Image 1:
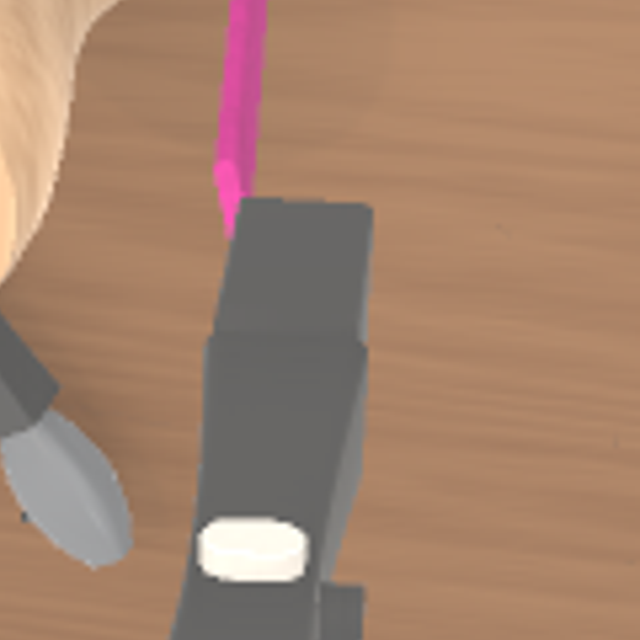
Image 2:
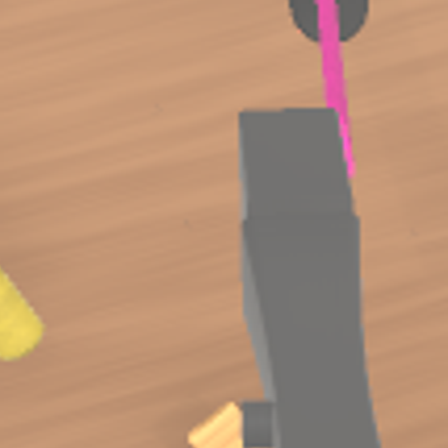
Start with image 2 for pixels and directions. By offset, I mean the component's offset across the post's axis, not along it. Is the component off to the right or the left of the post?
It's off to the left.
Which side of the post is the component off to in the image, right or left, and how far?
Left, 4.5 mm
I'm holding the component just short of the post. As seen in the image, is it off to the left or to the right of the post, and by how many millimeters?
To the left, 4.5 mm
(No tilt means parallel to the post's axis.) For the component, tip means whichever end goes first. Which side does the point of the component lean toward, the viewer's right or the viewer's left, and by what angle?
The viewer's left, 2°
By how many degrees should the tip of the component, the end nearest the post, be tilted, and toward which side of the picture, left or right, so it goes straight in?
2° to the right
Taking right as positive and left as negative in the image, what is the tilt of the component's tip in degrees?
-2°
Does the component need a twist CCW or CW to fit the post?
It needs a 12° twist CCW.
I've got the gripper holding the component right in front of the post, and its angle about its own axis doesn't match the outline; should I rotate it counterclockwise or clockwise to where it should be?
Rotate it 12° counterclockwise.
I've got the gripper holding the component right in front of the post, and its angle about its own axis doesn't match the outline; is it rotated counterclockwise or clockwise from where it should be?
It's rotated 12° clockwise from where it should be.
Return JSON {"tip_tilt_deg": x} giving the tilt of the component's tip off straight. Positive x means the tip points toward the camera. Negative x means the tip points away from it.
{"tip_tilt_deg": 7}
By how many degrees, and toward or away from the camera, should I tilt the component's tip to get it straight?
7 degrees, away from the camera.
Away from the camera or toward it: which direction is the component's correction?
Away from the camera.
